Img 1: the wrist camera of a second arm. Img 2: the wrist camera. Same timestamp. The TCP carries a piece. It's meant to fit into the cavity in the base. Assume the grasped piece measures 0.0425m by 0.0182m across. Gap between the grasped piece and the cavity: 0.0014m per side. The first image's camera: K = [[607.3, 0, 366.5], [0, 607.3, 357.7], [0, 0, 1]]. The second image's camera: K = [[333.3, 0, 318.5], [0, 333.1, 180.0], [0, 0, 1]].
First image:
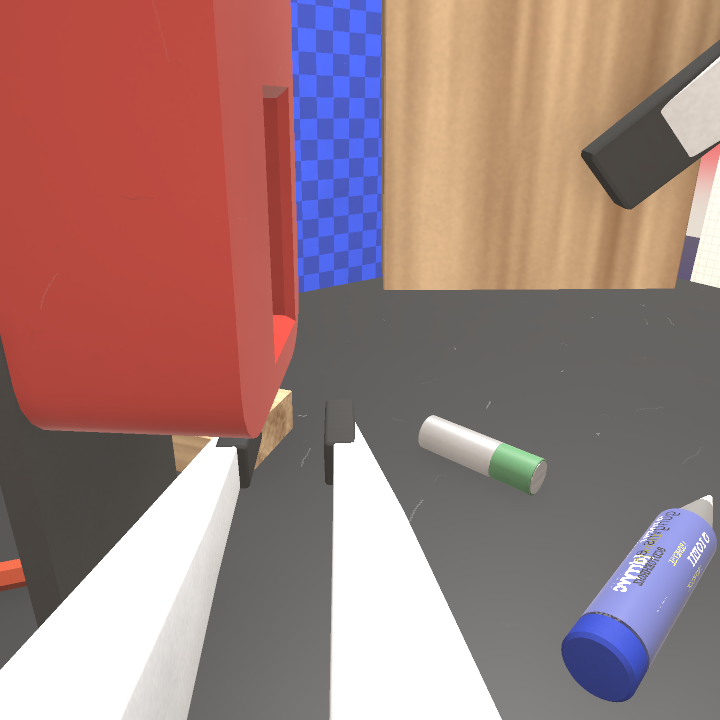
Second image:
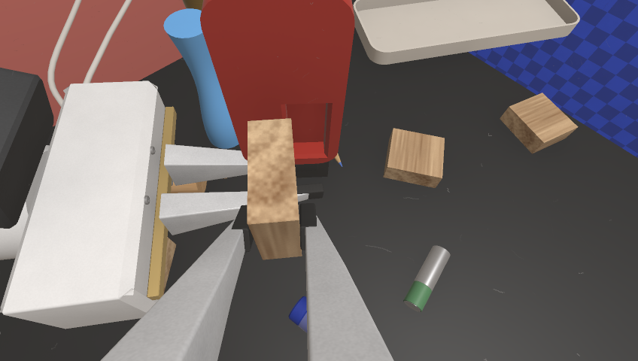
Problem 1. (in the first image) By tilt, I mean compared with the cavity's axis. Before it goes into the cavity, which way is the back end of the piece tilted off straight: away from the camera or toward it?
The back end is tilted 2° away from the camera.
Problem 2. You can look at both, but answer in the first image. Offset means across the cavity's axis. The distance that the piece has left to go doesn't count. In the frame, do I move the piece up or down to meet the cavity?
down
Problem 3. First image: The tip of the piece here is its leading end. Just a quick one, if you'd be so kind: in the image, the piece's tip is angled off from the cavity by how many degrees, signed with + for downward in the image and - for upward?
+2°
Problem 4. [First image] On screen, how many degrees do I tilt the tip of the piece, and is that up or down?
2°, up
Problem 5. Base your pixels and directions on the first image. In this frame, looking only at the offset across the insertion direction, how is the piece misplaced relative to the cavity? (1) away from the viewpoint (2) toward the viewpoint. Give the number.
2
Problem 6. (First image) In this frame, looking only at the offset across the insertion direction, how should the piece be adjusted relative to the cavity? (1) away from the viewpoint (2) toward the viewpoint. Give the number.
1
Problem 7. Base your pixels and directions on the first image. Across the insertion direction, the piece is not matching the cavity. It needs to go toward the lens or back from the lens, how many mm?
Back from the lens, 18.3 mm.
